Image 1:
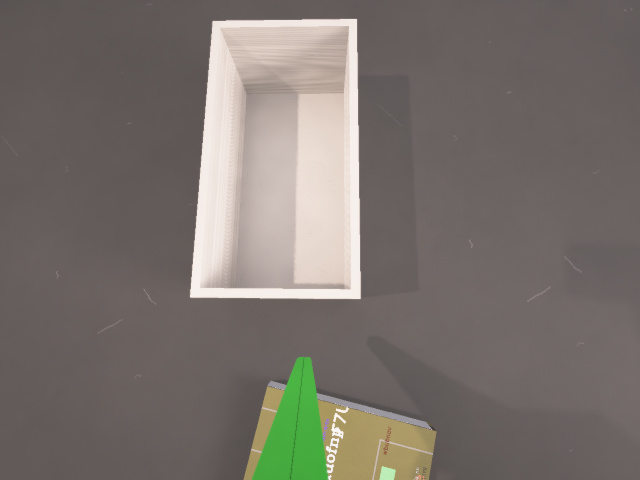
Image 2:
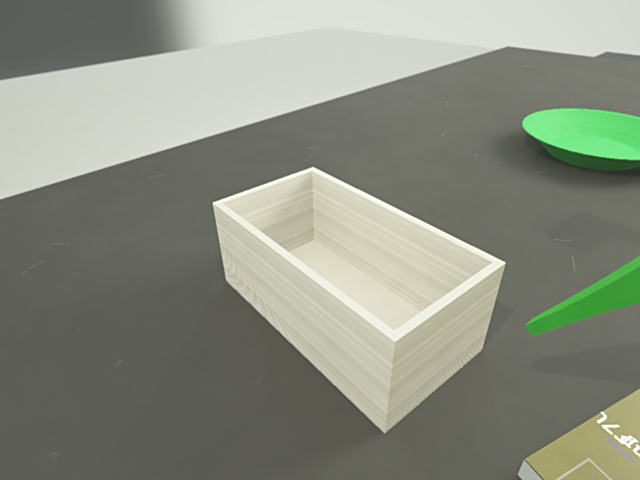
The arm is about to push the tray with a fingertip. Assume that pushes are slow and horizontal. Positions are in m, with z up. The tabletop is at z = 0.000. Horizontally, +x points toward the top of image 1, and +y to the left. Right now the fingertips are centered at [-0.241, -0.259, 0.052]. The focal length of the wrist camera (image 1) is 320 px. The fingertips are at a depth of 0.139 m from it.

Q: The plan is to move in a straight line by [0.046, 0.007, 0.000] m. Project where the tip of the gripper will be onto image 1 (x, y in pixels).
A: [290, 255]

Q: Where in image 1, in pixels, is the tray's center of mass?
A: [288, 175]

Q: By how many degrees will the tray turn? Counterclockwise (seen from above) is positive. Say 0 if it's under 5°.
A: 0
